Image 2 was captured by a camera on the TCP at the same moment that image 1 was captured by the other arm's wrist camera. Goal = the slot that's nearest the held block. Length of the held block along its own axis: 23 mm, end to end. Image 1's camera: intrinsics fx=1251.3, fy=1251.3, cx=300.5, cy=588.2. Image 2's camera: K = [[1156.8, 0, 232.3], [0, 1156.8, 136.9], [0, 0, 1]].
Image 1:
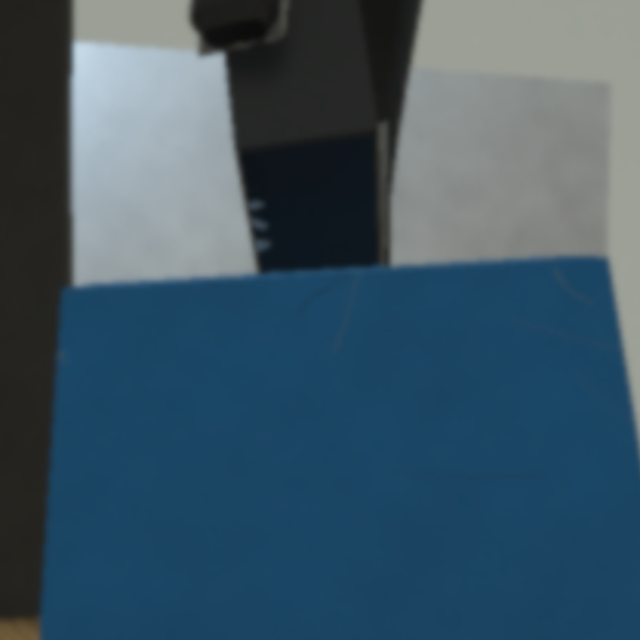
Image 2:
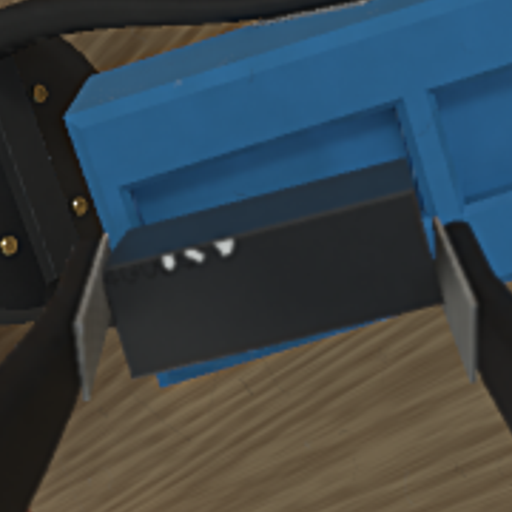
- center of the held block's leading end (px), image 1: (318, 256)
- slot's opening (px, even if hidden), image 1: (336, 423)
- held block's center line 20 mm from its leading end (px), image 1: (301, 128)
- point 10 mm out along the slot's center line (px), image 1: (333, 354)
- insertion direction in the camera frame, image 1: [0.03, 0.91, -0.42]
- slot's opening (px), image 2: (279, 205)
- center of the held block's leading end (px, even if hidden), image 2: (278, 243)
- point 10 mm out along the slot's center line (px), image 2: (283, 222)
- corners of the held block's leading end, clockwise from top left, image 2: (132, 230), (403, 159), (428, 255), (160, 322)
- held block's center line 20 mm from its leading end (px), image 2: (270, 281)
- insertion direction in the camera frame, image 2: [-0.02, -0.21, 0.98]
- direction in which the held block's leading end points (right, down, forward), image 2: [0.10, -0.17, 0.98]
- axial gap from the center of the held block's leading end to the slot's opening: 2.4 cm
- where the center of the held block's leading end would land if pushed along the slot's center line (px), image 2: (271, 201)
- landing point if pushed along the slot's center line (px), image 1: (325, 418)
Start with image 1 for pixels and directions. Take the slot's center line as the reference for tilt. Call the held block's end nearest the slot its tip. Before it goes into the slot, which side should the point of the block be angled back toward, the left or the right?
It should be angled back toward the left.
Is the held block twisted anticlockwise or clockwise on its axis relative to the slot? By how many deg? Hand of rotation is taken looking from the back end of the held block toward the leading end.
clockwise, 1°
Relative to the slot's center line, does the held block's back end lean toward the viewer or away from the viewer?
toward
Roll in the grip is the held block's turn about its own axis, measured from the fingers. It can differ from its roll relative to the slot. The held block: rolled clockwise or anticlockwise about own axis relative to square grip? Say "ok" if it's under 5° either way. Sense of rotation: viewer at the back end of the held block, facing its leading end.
anticlockwise
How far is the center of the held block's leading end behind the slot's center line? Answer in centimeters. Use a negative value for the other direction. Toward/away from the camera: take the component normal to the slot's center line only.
-0.1
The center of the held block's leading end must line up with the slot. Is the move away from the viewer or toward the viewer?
away
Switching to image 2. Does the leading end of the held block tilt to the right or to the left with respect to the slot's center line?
right
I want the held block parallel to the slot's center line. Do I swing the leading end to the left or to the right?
left
